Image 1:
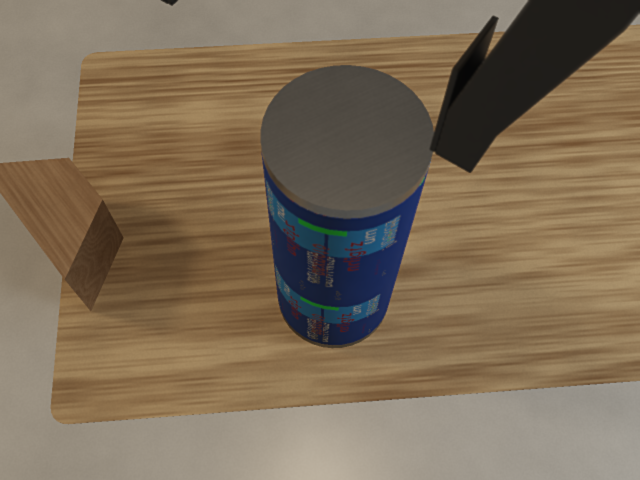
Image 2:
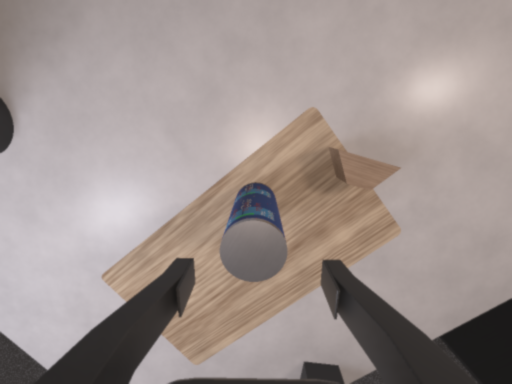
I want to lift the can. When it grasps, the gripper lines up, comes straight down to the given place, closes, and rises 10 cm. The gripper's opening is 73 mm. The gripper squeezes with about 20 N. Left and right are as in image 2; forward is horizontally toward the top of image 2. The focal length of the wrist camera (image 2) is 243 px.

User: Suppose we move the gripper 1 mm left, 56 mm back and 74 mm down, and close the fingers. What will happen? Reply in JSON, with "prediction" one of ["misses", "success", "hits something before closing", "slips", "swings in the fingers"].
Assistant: {"prediction": "misses"}
